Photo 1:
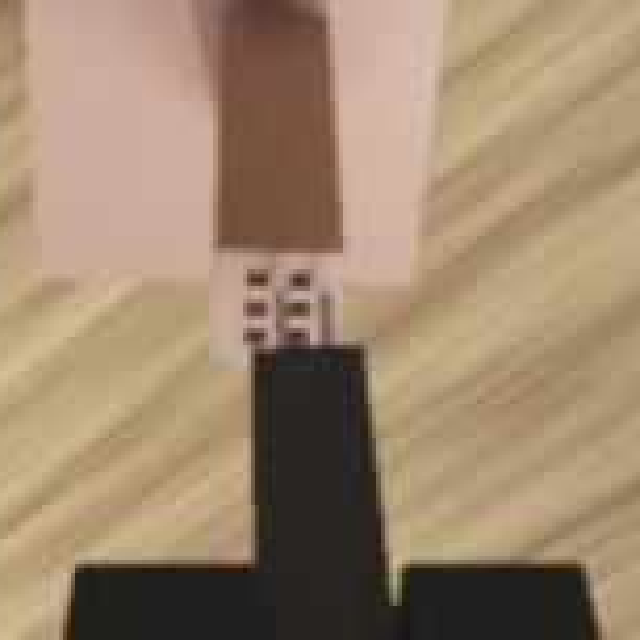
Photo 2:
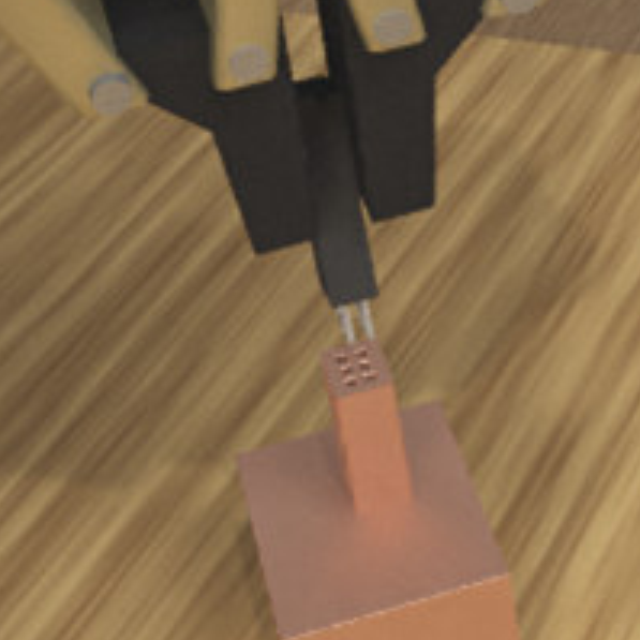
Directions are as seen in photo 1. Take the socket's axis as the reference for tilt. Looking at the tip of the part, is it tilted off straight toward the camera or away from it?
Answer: Away
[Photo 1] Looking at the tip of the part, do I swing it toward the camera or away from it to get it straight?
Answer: Toward
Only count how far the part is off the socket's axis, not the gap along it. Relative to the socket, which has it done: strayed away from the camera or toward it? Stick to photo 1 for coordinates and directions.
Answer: toward
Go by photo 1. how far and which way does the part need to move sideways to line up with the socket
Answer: 1.4 mm left
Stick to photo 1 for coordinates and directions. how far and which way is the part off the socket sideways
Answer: 1.4 mm right
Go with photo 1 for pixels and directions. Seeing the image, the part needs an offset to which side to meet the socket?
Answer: The left
